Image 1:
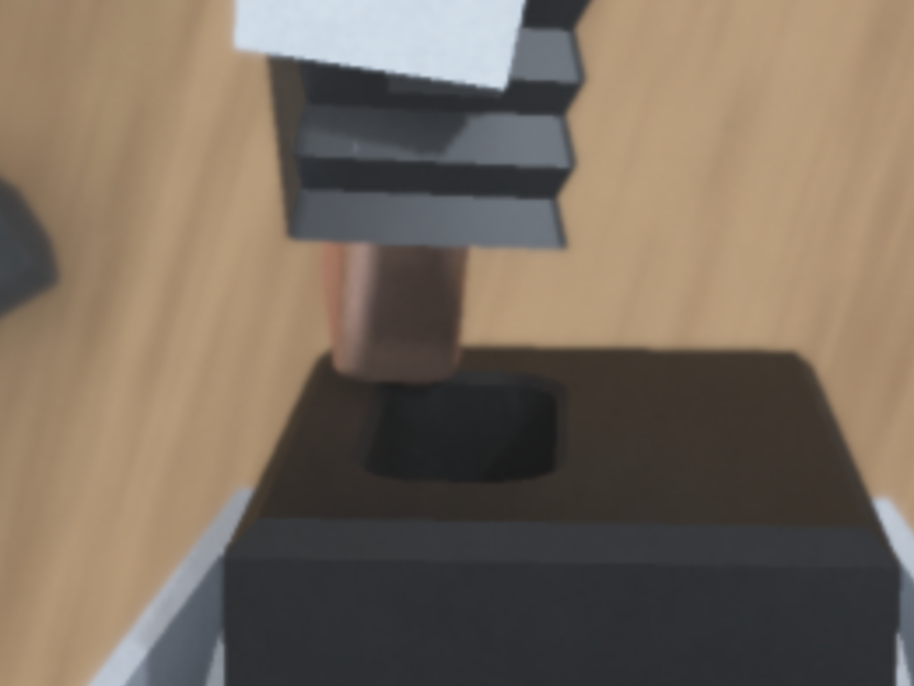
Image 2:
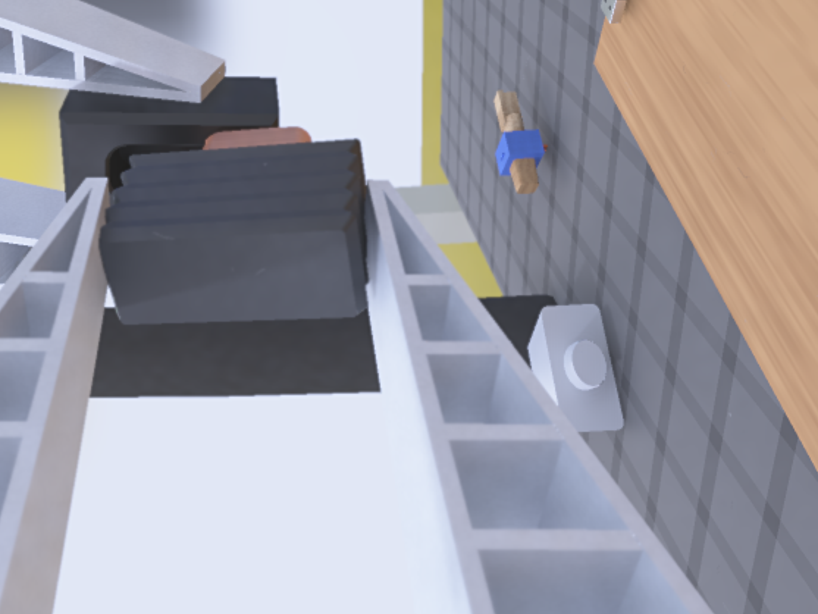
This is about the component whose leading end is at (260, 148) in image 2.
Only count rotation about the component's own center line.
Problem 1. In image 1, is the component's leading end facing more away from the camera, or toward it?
Away
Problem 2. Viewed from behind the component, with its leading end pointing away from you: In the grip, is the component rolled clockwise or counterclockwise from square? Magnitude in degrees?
Counterclockwise, 11°
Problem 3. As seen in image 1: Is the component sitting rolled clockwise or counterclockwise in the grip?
Counterclockwise
